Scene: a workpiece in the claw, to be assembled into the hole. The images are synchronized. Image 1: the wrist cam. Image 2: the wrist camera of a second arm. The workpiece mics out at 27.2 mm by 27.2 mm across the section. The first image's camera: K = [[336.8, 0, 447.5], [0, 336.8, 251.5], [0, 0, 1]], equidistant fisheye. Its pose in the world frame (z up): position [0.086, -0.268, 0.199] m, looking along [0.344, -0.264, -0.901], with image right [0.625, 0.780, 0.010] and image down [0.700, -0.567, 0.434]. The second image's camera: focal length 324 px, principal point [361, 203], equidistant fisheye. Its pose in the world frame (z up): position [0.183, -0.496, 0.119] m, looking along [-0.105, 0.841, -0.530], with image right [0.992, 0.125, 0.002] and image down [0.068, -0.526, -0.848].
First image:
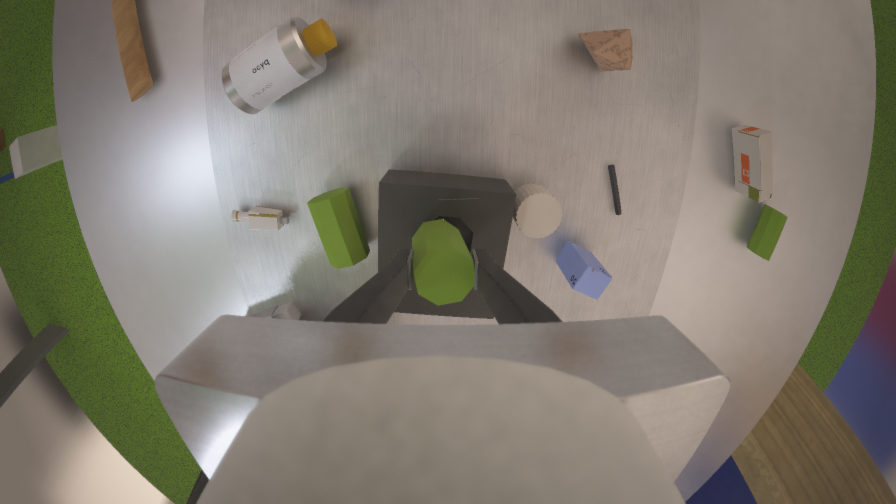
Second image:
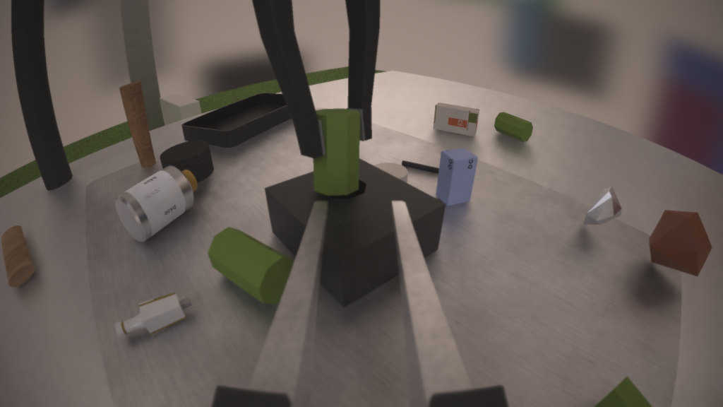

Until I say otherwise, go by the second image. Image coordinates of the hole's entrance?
[342, 186]
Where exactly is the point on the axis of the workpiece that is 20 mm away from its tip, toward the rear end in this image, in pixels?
[335, 155]
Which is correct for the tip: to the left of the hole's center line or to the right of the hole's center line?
left
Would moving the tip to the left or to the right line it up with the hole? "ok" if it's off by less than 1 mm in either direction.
right
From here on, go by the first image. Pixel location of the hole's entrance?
[447, 240]
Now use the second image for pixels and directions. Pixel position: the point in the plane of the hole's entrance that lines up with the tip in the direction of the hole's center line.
[336, 190]
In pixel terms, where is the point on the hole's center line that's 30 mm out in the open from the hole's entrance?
[341, 143]
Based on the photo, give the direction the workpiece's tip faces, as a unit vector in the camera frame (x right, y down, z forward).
[-0.02, 0.91, 0.42]
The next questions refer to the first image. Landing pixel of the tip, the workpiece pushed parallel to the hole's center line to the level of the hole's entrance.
[436, 240]
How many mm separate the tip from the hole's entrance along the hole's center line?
3 mm
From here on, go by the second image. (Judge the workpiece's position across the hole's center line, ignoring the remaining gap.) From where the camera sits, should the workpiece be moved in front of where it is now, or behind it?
behind
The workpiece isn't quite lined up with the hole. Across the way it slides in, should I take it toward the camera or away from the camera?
away
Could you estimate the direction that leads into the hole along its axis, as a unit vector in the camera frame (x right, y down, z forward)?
[0.00, 0.85, 0.53]
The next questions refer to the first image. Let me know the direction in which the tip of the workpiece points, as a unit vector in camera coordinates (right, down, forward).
[-0.11, -0.36, 0.93]
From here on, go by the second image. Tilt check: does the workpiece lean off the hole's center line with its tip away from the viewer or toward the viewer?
toward
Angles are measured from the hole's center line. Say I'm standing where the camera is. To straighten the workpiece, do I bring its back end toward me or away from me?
Toward
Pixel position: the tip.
[335, 186]
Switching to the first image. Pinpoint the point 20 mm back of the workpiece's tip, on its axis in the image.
[439, 255]
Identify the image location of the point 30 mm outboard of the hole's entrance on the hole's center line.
[447, 264]
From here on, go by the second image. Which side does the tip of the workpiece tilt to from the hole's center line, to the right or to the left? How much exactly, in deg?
2 degrees left
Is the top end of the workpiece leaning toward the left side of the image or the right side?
Right side
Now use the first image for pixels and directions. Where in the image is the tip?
[436, 242]
